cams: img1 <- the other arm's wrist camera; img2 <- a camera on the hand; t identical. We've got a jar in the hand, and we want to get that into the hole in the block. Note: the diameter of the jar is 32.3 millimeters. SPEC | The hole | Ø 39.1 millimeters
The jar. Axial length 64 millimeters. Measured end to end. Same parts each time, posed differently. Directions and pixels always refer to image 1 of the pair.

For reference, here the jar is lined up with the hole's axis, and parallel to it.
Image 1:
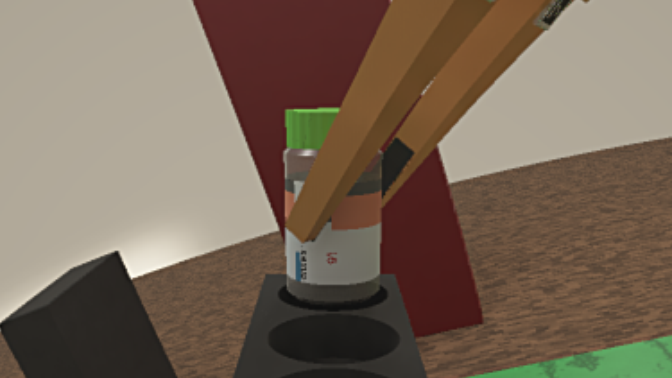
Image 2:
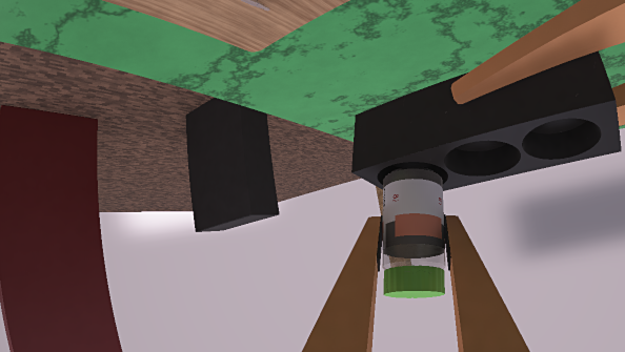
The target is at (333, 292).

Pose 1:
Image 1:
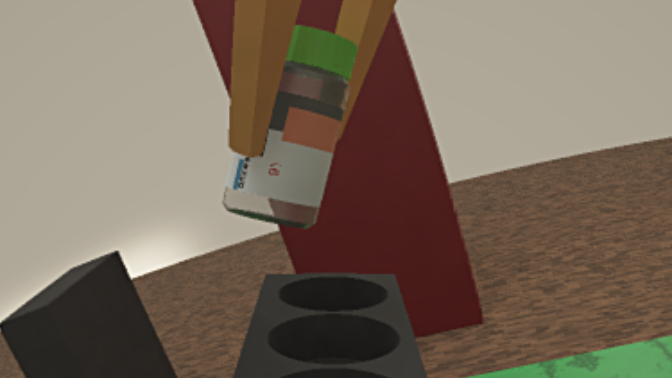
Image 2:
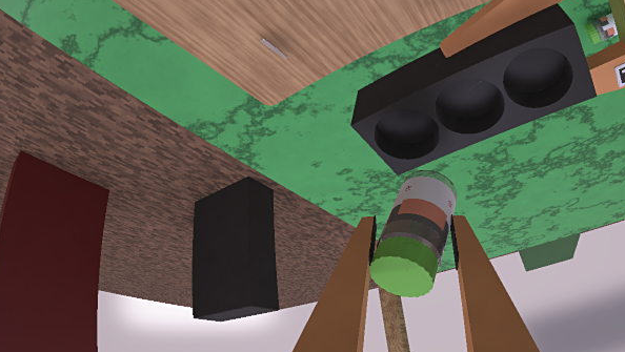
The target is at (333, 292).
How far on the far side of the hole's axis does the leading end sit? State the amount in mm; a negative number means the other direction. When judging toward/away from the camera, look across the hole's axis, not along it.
-1
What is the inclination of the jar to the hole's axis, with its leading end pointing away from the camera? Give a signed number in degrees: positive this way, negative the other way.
-7
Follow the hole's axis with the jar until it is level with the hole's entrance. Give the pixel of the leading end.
(269, 295)

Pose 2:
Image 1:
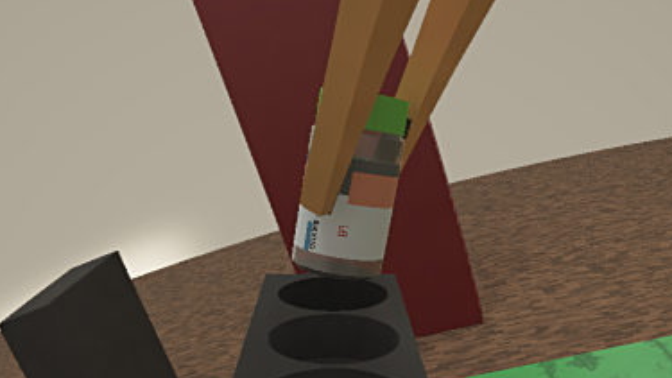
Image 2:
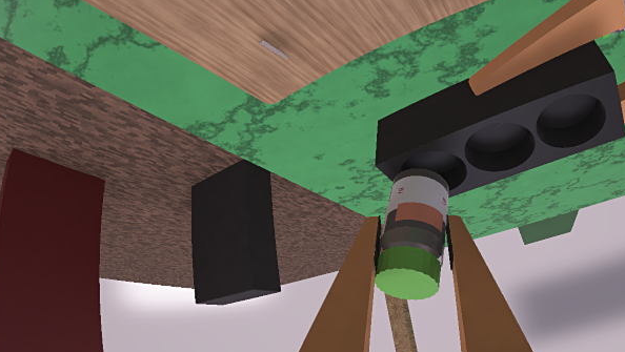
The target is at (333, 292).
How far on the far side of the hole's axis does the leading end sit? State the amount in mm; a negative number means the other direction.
8
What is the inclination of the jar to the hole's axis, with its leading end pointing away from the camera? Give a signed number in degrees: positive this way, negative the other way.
-4
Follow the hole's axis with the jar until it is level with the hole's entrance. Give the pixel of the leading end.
(335, 285)

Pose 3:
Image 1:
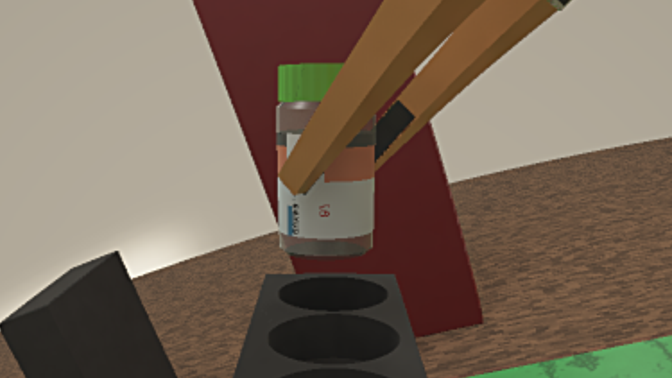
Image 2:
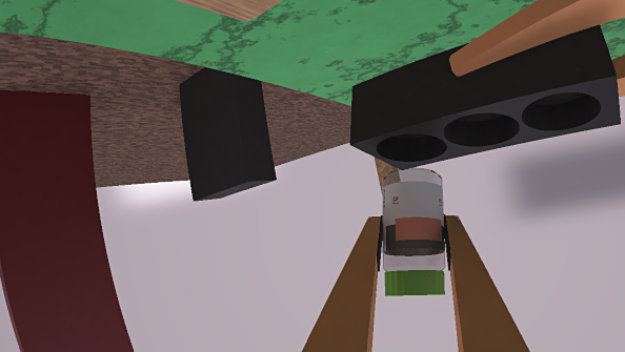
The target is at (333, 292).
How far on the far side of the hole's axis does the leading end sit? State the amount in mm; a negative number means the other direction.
1
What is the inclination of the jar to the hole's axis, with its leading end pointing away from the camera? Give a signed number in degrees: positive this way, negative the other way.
0
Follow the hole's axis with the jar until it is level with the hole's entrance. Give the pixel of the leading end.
(326, 291)

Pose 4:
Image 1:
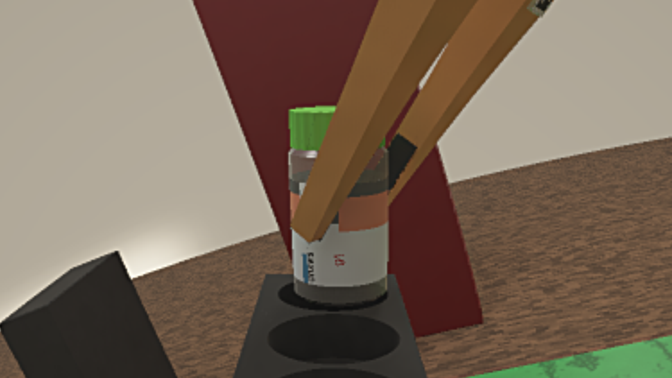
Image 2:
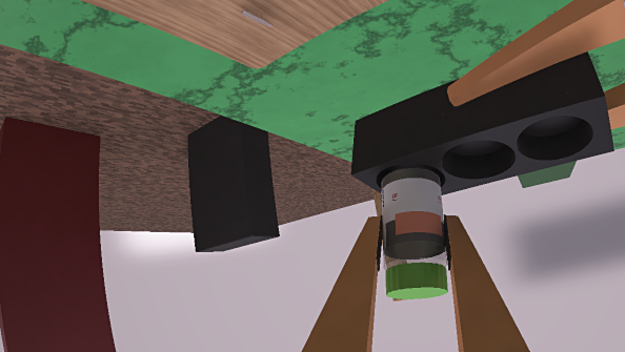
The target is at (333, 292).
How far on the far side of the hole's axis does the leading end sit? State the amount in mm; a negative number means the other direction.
-2
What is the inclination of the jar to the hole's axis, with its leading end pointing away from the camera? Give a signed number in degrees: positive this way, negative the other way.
2
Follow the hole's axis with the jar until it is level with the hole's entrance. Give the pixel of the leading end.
(340, 294)

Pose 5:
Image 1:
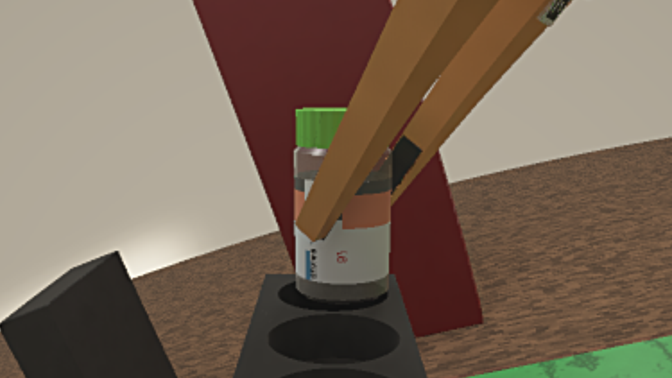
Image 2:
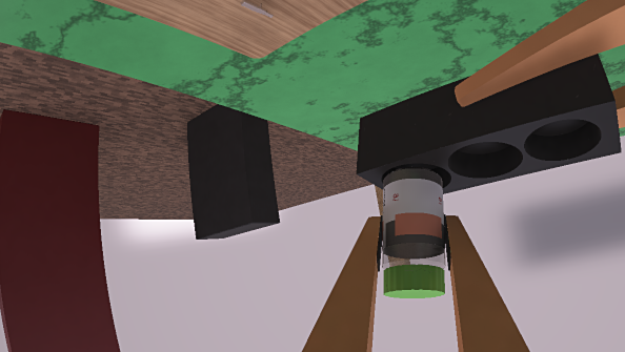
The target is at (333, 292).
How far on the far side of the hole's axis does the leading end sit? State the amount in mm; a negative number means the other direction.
0
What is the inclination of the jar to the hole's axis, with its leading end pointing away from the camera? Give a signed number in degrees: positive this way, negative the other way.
0
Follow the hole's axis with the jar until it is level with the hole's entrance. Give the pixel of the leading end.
(342, 292)
